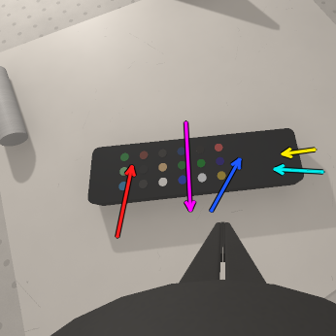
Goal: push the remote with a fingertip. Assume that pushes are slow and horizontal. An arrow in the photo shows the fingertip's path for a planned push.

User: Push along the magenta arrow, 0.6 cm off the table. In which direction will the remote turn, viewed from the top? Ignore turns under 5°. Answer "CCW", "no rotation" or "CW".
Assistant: CCW
